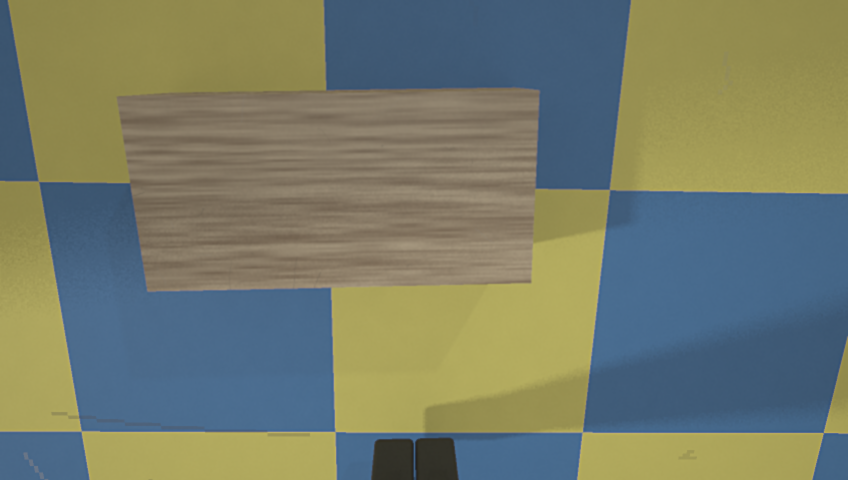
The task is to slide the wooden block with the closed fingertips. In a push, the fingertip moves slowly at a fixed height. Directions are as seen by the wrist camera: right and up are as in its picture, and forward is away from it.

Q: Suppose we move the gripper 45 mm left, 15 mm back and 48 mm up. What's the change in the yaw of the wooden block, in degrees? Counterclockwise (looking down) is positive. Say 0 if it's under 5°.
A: -26

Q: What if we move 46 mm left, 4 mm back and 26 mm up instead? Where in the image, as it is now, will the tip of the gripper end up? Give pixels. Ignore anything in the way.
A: (155, 314)
